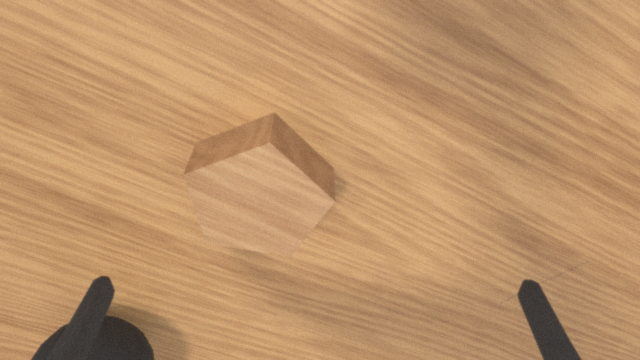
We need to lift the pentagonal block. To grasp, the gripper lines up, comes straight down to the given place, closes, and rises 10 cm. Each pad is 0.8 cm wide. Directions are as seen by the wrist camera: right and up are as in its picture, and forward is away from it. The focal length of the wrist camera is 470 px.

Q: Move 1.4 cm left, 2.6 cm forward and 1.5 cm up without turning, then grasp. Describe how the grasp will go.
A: The fingers miss it, and close on air.

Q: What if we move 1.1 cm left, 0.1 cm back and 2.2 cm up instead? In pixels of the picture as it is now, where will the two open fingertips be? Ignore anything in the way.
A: (66, 194) and (477, 197)
